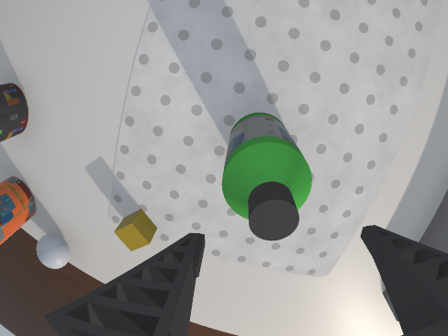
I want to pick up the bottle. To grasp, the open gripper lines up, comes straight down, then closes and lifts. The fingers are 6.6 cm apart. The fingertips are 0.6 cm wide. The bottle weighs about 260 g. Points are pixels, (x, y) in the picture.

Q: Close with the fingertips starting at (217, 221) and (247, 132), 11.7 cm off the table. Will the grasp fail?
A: Yes
